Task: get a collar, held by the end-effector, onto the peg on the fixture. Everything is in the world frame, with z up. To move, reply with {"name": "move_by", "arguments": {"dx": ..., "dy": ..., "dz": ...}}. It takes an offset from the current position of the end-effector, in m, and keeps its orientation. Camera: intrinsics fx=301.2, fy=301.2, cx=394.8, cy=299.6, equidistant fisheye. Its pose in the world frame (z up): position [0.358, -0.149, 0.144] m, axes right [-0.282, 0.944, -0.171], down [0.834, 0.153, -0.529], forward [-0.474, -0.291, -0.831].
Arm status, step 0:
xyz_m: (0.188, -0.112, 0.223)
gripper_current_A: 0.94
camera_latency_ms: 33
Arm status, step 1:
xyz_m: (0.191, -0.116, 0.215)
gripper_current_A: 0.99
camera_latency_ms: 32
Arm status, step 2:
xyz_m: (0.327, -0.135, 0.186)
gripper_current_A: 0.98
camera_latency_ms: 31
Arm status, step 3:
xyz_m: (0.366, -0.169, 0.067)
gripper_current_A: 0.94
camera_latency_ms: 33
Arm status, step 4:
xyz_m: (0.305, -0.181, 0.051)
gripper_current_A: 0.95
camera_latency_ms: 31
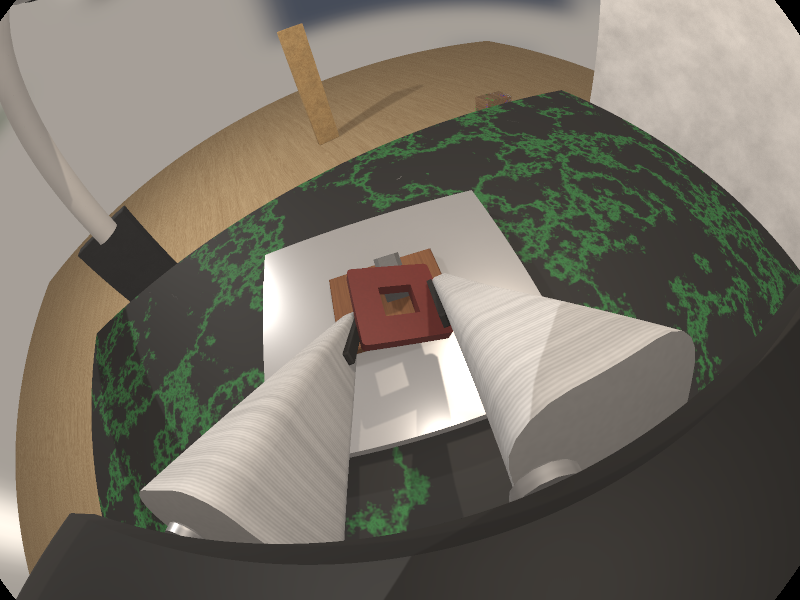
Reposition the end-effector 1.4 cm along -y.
{"name": "move_by", "arguments": {"dx": 0.000, "dy": -0.014, "dz": 0.000}}
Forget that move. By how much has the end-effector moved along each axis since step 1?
(0.114, -0.065, -0.164)
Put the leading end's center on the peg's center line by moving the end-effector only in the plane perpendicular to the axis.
{"name": "move_by", "arguments": {"dx": -0.026, "dy": -0.013, "dz": 0.000}}
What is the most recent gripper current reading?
0.95 A
